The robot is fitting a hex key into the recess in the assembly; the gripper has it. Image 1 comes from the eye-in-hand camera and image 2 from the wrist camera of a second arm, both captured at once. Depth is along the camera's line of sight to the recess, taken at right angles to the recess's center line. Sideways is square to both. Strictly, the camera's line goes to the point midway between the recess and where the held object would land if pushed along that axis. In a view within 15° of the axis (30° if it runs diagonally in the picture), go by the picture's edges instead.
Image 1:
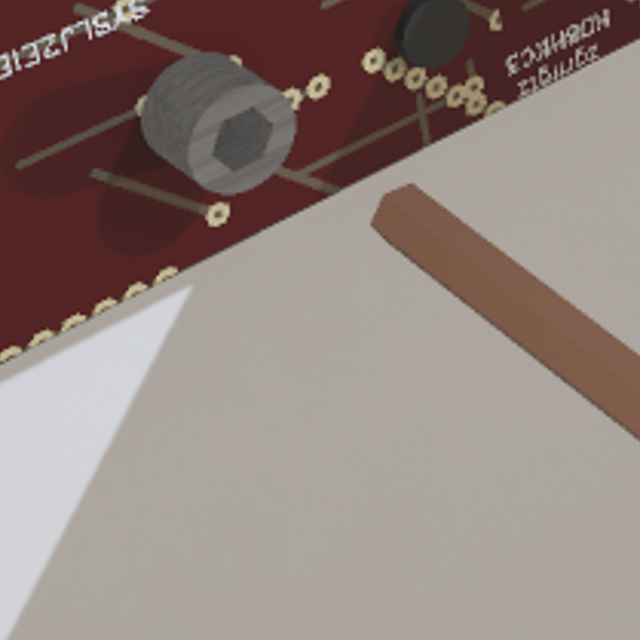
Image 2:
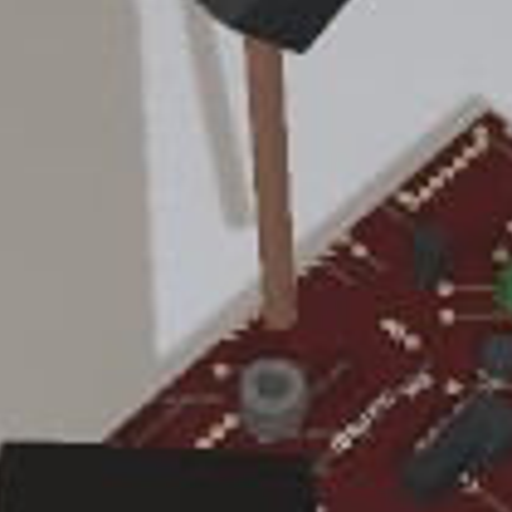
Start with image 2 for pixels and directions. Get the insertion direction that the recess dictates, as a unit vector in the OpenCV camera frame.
[0.02, 0.60, 0.80]

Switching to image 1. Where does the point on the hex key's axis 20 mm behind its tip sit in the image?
(609, 375)

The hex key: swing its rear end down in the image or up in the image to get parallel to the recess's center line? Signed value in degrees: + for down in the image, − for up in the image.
-2

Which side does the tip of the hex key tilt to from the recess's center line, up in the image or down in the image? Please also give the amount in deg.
Up, 2°

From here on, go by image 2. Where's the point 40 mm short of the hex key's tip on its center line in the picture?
(264, 60)

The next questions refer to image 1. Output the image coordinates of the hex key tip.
(396, 210)

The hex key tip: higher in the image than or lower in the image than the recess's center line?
Higher

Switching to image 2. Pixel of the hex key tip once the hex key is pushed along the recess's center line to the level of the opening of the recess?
(278, 399)

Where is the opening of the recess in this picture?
(272, 385)

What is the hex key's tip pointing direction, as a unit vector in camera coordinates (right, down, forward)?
[0.07, 0.64, 0.77]

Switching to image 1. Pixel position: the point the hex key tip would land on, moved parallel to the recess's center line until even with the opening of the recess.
(250, 109)

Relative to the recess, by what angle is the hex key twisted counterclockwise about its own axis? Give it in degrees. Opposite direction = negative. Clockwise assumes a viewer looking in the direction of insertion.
-5

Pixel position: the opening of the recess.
(242, 139)

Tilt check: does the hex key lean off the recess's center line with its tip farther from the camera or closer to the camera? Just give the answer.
Closer

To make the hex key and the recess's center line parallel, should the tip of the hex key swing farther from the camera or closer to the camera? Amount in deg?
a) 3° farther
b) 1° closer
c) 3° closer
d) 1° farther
a

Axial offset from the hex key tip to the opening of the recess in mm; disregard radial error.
15.9 mm

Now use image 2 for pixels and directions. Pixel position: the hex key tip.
(280, 318)

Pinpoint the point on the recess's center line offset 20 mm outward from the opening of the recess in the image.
(273, 281)

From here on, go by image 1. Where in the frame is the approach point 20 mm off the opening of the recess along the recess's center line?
(429, 270)
